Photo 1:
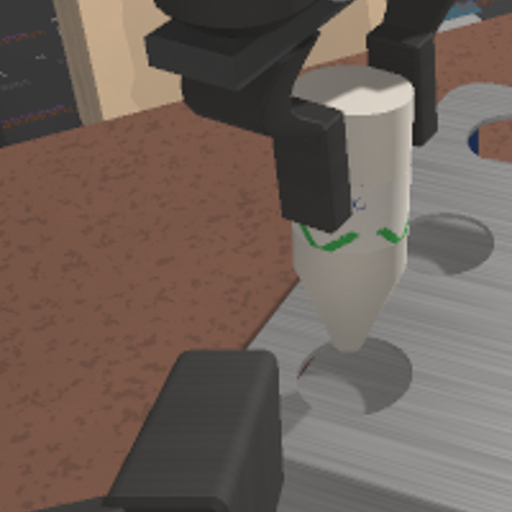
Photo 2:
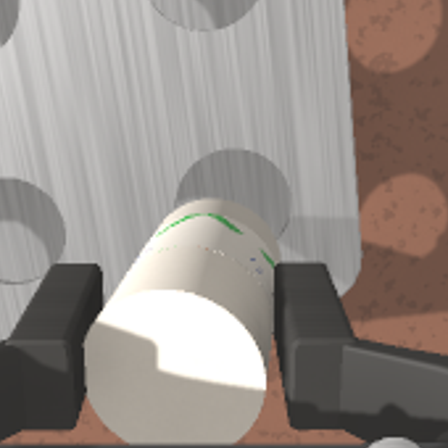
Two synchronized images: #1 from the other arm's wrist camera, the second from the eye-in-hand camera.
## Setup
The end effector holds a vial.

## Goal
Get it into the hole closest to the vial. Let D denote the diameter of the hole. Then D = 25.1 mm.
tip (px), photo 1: x=347, y=344
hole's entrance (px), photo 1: x=354, y=375
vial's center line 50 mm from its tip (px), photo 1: x=352, y=133
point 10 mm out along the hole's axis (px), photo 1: x=351, y=340
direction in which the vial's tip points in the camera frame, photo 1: [-0.05, 0.87, 0.48]
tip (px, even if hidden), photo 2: x=229, y=224
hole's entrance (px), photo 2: x=233, y=205
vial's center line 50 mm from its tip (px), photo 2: x=185, y=340
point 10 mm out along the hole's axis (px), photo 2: x=235, y=220
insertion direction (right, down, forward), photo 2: [0.01, -0.28, 0.96]
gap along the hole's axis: 7 mm
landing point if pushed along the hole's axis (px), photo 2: x=228, y=213
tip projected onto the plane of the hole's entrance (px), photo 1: x=350, y=369
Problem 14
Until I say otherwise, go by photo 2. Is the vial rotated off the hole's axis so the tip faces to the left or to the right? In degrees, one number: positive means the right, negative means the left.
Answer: 8
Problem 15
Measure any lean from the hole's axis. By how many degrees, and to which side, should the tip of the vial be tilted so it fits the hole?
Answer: 8° to the left
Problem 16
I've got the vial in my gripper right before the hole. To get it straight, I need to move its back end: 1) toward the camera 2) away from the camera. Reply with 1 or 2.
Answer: 2
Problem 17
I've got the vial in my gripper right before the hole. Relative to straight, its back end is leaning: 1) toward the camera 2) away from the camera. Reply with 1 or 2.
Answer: 1
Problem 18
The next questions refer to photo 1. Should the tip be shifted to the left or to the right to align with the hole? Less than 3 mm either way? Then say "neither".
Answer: neither
